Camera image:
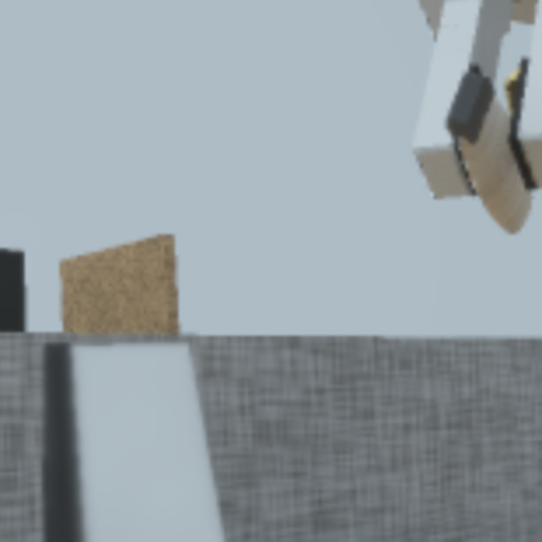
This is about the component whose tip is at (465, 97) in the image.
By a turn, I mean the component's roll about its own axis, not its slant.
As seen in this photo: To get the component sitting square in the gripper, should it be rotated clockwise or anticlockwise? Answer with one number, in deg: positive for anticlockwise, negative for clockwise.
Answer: 20

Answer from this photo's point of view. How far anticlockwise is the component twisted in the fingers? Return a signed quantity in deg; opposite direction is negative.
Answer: -20

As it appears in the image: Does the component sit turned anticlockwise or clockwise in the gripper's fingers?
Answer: clockwise

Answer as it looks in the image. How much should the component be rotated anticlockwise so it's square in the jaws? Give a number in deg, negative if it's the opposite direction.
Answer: 20
